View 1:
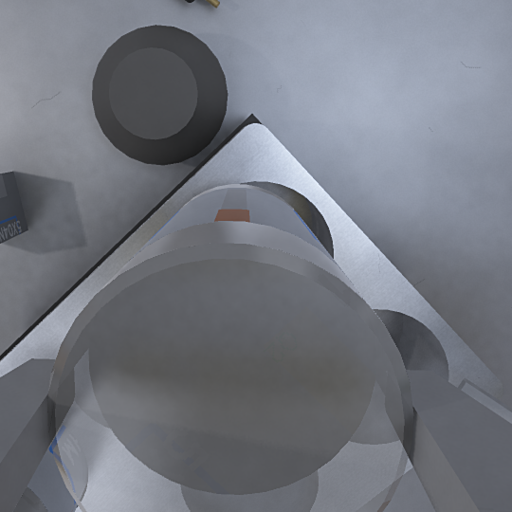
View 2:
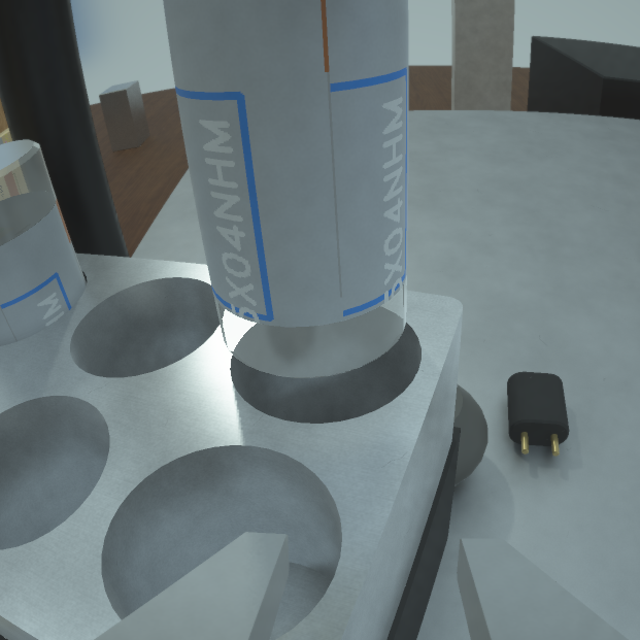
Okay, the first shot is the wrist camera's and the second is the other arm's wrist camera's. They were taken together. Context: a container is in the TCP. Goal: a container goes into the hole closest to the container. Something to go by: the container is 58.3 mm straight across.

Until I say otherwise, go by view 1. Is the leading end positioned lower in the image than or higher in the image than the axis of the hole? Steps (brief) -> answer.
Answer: Leading end at (237, 258), hole at (258, 256)
Gap along the axis ≈ 6.5 mm
Pushed straight in, it lands at (237, 254)
Its miss has a component of 1.7 px up in the image
Scale that way ≈ 2.42 px/mm
Offset = 1.7 / 2.42 = 0.7 mm
Answer: higher
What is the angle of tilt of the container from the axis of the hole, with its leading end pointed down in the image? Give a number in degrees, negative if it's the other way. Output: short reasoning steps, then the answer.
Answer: Leading end at (237, 258)
50 mm back along its center line: (234, 293)
If it were straight, that would be at (236, 298)
The difference has a component of 4.9 px up in the image
At about 3.21 px/mm, that's 4.9 / 3.21 = 1.5 mm
Its tail end leans asin(1.5 / 50) = 2° that way, so its leading end points down in the image
Answer: 2
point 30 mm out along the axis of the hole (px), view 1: (261, 276)
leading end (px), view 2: (313, 322)
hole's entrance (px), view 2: (324, 353)
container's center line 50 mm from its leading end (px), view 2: (300, 173)
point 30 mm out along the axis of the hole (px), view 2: (314, 271)
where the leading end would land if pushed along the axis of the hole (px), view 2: (316, 338)
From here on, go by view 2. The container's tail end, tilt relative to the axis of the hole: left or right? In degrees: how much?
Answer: right, 1 deg
